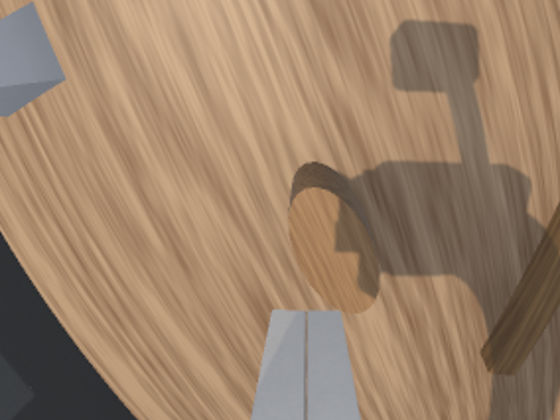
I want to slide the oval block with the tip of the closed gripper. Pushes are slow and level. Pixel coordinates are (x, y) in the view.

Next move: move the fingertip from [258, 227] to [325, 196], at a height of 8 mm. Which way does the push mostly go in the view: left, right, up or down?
right

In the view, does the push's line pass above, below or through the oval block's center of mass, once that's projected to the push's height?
Above it

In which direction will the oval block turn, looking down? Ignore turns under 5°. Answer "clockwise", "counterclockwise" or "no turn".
clockwise
